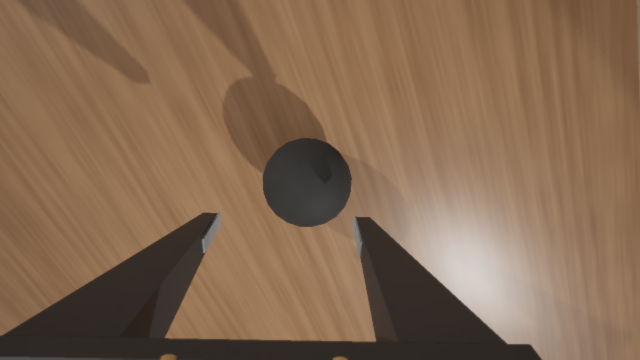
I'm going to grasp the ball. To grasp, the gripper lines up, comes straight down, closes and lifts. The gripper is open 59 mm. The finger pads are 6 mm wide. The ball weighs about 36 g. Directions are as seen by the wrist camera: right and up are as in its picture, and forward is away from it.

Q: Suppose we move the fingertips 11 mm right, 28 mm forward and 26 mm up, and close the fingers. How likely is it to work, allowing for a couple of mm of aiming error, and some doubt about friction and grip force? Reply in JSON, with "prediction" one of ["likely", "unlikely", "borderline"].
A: {"prediction": "borderline"}

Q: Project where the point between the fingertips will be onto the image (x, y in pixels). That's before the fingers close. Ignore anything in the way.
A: (313, 164)
